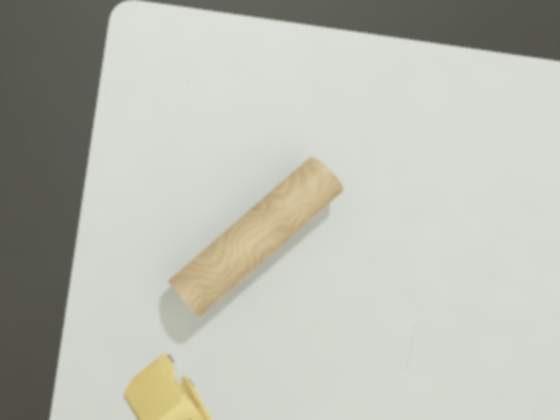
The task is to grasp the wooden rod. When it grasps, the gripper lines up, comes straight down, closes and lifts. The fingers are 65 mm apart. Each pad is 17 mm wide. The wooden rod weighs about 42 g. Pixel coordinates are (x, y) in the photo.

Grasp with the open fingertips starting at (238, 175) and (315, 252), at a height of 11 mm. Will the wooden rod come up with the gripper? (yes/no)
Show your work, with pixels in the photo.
Way in: clear.
The fingers overlap it by 17 mm from their tips.
Width at the pads: 28 mm
Once gripped, the pads press on it head-on.
Weight: about 42 g
Center of mass: (254, 236), 20 mm horizontally from the middle of where it's gripped
The pads can hold that.
Answer: yes
